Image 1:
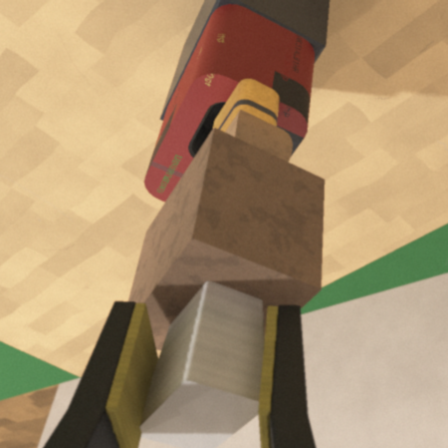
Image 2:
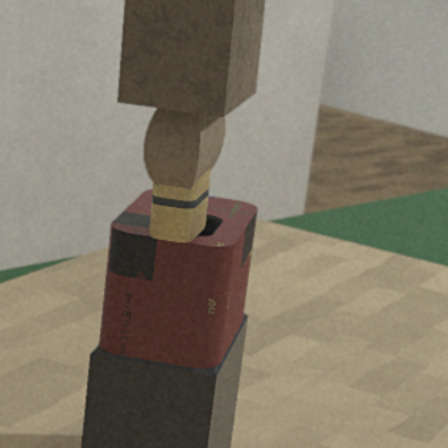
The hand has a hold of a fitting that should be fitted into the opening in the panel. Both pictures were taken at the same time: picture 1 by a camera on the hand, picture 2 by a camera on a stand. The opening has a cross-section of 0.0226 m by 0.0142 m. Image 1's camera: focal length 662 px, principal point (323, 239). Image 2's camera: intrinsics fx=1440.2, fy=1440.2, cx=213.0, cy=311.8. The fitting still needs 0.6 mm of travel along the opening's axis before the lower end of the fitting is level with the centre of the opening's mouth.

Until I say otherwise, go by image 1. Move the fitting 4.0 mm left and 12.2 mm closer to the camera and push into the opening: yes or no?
No. That move goes the wrong way. Twist the fitting 3 deg counterclockwise, as seen from its rear end. Move the fitting 4.0 mm left and 12.2 mm farther from the camera. Then slide it straight in.

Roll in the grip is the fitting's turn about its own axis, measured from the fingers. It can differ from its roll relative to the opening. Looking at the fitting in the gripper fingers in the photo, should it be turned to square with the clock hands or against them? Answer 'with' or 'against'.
against

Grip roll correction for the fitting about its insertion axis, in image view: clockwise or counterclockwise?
counterclockwise

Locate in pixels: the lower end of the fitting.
(246, 109)

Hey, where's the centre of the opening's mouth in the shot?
(224, 138)

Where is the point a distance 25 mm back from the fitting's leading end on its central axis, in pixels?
(236, 176)

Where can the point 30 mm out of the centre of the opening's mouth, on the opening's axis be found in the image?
(207, 218)

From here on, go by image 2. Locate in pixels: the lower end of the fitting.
(177, 231)

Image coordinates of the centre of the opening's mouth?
(189, 223)

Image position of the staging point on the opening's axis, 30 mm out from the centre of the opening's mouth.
(202, 112)

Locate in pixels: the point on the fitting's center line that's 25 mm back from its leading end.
(186, 136)

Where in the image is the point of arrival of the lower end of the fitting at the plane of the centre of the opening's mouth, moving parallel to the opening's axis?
(177, 234)

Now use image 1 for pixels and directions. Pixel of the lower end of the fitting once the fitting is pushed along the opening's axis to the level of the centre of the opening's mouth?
(246, 107)

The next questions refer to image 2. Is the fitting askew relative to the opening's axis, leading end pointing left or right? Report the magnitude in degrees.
1 deg right

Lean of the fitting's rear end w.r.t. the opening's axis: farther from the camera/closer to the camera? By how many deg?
0 deg

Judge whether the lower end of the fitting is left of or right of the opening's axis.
Left

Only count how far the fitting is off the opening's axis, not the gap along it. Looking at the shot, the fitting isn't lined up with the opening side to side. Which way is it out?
Left
